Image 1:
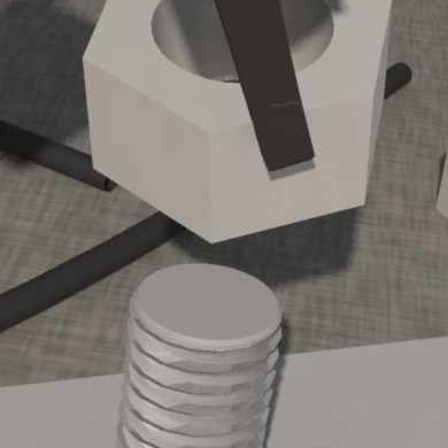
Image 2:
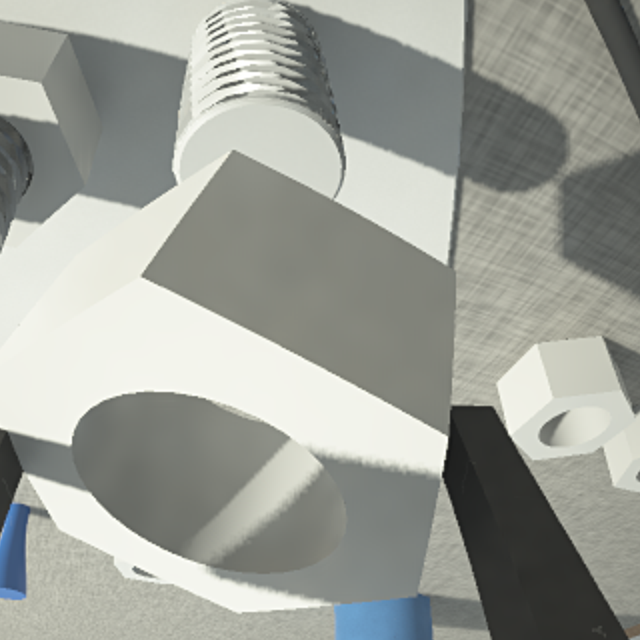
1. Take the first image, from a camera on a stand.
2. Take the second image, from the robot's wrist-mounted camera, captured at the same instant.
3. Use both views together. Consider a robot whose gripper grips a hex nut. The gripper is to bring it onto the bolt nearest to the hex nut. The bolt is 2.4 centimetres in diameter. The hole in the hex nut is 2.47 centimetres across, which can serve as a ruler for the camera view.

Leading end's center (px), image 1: (242, 134)
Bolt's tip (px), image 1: (208, 300)
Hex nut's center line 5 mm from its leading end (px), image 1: (242, 109)
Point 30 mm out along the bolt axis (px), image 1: (231, 123)
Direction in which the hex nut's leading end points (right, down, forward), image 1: [-0.03, 0.73, 0.69]
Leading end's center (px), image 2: (263, 344)
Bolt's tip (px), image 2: (260, 173)
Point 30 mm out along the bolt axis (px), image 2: (265, 346)
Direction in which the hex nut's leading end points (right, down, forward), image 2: [0.30, -0.73, 0.61]
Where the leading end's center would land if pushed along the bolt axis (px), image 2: (259, 183)
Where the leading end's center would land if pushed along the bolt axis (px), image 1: (219, 300)

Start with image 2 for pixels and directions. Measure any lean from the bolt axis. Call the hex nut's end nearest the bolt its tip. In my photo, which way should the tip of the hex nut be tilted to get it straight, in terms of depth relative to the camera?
Toward the camera

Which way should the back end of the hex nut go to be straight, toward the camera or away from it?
Away from the camera, by 11°.

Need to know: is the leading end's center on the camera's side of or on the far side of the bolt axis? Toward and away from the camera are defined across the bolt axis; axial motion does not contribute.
Far side

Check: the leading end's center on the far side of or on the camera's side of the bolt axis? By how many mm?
2 mm to the far side

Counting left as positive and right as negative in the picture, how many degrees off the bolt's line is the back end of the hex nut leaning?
15°
